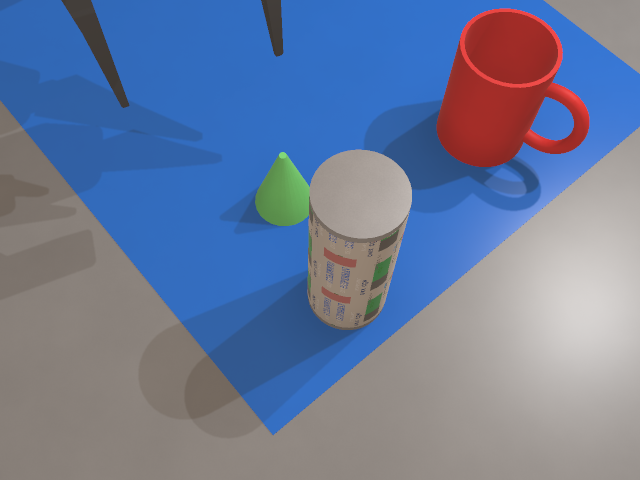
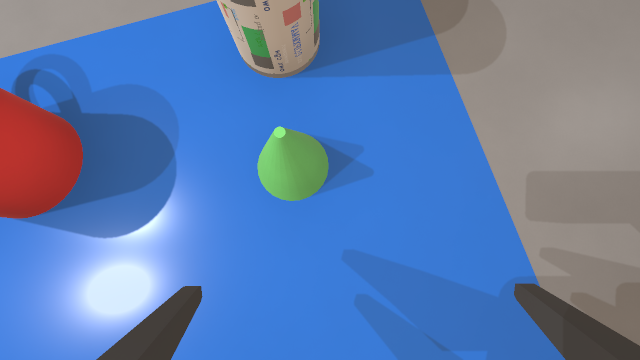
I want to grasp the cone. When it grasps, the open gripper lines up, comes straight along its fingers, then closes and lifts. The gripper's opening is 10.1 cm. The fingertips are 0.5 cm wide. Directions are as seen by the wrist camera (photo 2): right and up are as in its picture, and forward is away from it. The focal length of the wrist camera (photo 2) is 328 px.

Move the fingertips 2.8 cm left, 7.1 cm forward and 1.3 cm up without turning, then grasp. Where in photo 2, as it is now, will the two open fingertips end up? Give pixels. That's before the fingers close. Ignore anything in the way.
[198, 222] and [384, 220]

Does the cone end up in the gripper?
No.

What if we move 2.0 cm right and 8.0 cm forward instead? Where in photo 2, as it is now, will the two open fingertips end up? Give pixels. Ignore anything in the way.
[287, 243] and [465, 241]

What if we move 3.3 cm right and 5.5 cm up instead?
[302, 122] and [616, 118]

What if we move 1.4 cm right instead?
[243, 291] and [556, 288]

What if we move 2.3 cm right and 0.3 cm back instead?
[270, 294] and [592, 292]

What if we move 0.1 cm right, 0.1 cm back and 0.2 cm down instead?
[201, 297] and [518, 295]

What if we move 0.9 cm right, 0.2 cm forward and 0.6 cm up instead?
[231, 271] and [537, 268]

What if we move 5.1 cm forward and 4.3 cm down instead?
[239, 345] and [451, 344]
